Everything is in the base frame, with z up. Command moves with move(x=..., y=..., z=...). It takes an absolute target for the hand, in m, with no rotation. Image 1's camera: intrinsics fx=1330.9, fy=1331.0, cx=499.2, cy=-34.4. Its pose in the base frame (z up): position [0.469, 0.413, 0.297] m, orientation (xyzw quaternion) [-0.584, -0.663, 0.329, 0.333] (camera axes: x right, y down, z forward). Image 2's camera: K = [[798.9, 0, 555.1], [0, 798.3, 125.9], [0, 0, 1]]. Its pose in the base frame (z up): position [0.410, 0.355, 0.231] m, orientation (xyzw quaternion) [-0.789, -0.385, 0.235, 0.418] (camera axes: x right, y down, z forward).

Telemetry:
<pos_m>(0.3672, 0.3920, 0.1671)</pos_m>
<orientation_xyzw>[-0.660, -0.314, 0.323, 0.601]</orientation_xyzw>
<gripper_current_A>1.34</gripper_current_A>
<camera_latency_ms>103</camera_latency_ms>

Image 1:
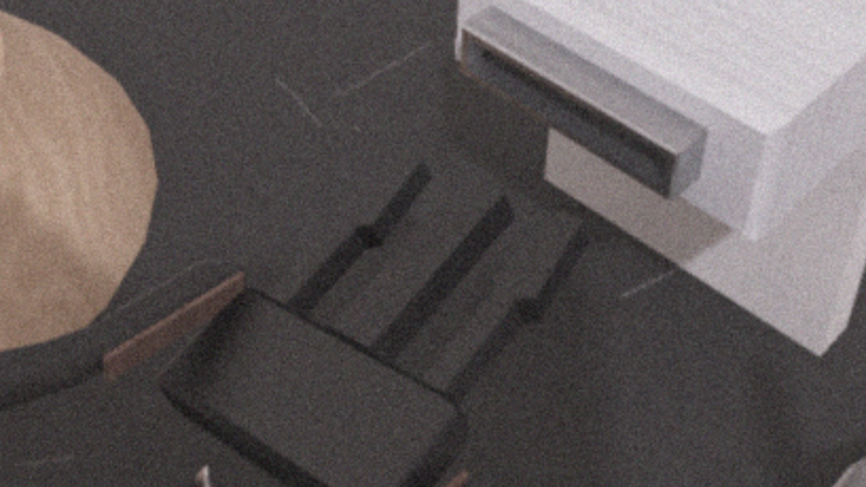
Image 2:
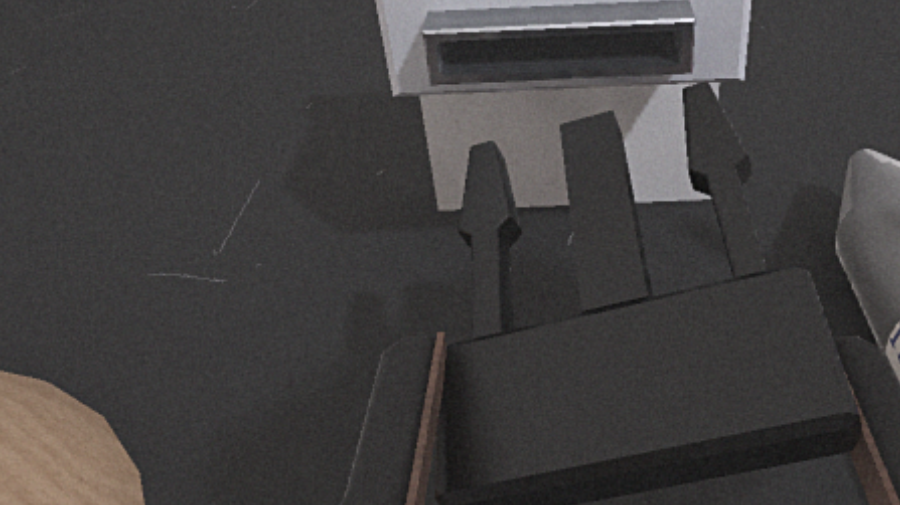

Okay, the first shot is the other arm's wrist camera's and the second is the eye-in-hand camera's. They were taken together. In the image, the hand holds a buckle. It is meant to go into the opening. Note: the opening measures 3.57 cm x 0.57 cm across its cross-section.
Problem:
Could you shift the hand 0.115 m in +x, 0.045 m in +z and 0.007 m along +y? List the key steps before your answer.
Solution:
Now at (0.3672, 0.3920, 0.1671)
Move by (0.1150, 0.0070, 0.0450)
x: 0.3672 + 0.1150 = 0.4822
y: 0.3920 + 0.0070 = 0.3990
z: 0.1671 + 0.0450 = 0.2121
So: move(x=0.4822, y=0.3990, z=0.2121)
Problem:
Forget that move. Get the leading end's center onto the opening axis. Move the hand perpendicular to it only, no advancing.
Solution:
move(x=0.3650, y=0.3890, z=0.1681)
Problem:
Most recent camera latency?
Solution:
103 ms
